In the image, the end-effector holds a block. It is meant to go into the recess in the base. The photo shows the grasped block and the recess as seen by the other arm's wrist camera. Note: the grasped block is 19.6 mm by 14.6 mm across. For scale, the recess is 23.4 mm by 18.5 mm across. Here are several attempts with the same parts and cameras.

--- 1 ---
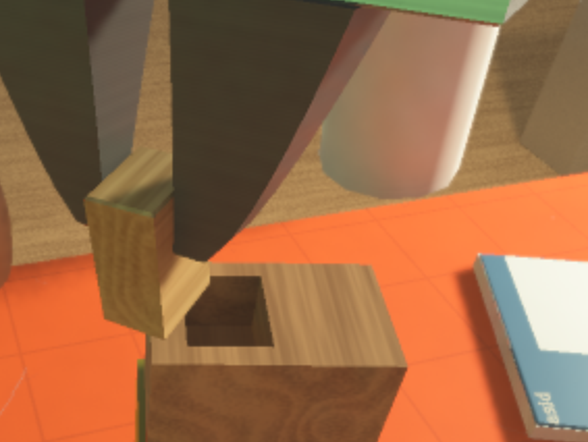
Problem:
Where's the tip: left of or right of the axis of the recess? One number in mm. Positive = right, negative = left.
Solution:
-14.7
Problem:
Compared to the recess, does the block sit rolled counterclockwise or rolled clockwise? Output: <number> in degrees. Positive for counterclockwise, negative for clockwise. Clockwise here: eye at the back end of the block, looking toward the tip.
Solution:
-31.4
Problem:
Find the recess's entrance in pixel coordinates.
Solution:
(225, 309)

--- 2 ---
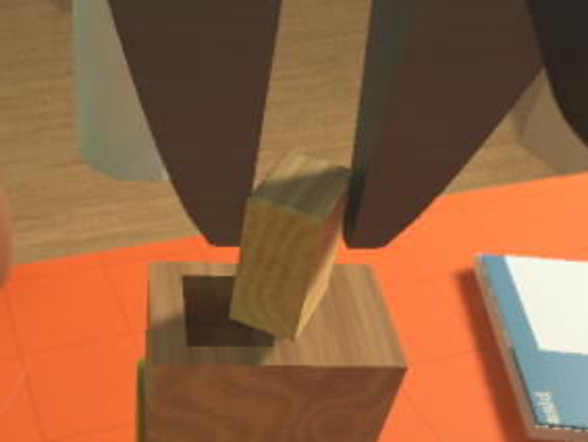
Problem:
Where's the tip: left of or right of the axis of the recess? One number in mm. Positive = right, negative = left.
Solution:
11.1
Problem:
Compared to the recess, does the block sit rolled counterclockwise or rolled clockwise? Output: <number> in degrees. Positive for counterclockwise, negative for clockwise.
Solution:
-29.8
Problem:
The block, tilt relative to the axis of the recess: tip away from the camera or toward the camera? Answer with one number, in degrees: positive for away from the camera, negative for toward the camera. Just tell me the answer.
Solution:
-0.2
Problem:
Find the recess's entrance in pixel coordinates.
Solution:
(225, 309)

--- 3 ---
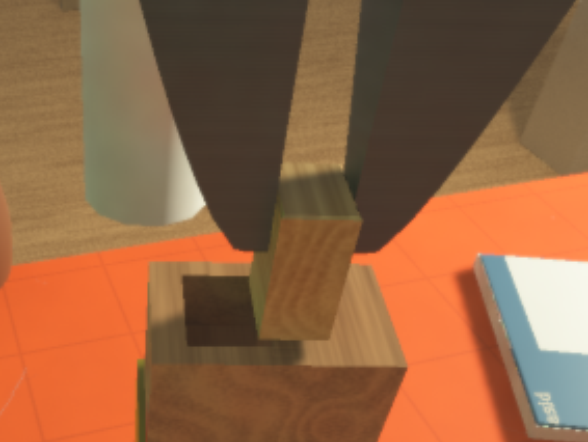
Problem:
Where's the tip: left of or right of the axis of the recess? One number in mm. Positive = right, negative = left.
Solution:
13.1
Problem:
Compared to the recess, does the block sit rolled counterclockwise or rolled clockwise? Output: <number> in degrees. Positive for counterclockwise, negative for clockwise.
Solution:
-0.4
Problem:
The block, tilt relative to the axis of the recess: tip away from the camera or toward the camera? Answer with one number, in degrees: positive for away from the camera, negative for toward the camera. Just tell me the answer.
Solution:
-1.5
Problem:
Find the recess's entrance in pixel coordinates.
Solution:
(225, 309)

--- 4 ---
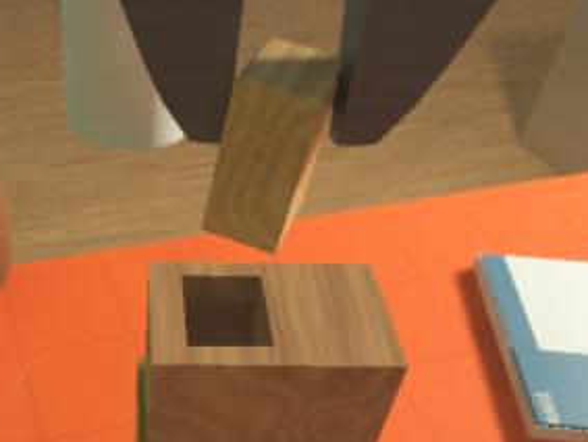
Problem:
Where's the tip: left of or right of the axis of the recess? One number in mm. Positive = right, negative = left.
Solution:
2.5
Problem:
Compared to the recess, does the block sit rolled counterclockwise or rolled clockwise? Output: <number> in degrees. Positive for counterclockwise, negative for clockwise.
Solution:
-23.6
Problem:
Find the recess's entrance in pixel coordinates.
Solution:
(225, 309)

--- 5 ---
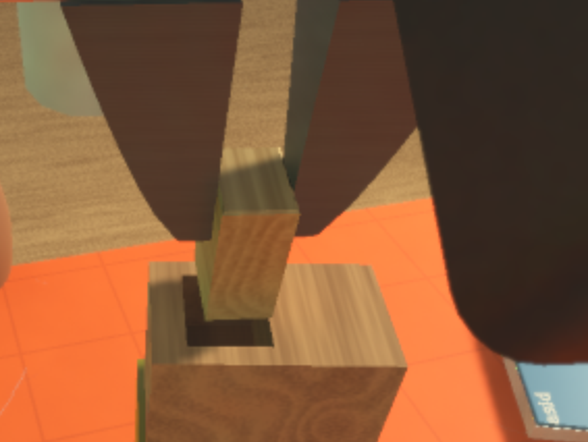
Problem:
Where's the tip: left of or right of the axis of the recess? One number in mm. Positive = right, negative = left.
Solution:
0.5
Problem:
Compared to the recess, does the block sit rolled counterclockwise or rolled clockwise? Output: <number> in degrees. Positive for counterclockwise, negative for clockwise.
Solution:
4.3
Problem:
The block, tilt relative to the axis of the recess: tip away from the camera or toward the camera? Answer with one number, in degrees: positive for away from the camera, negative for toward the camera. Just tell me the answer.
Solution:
6.4
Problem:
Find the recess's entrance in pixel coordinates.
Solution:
(225, 309)

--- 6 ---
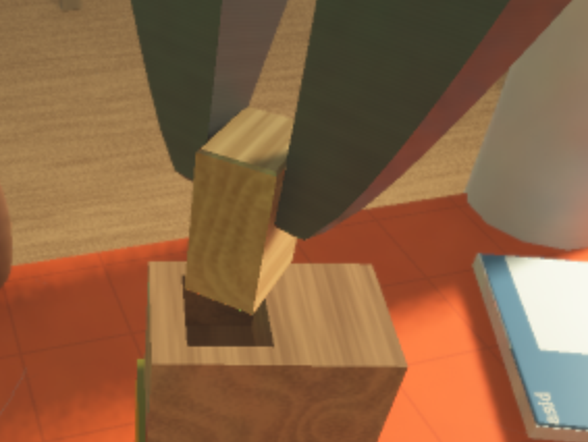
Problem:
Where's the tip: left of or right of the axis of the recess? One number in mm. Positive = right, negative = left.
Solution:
1.7
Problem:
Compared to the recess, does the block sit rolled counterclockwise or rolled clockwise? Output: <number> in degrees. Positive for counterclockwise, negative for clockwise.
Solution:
-30.7
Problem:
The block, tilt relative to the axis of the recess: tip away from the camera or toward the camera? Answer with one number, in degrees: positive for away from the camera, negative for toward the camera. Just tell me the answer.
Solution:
-1.0
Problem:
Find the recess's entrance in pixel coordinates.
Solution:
(225, 309)

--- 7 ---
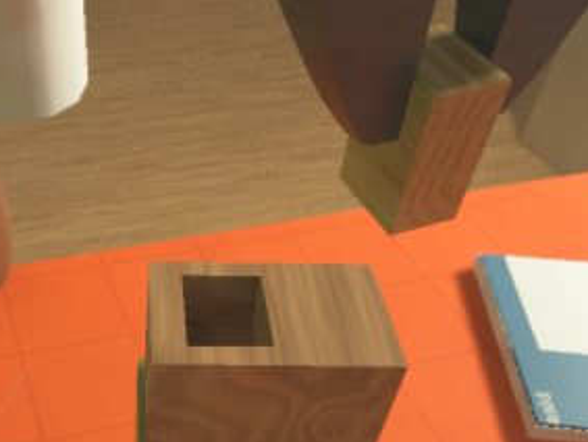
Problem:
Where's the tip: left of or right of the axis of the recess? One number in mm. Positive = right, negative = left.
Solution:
28.9
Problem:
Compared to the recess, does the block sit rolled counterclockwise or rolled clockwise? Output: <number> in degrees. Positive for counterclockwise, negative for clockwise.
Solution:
18.9
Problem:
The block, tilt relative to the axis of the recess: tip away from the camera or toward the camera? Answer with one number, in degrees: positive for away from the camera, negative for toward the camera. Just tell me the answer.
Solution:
5.6
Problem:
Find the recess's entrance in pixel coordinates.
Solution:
(225, 309)
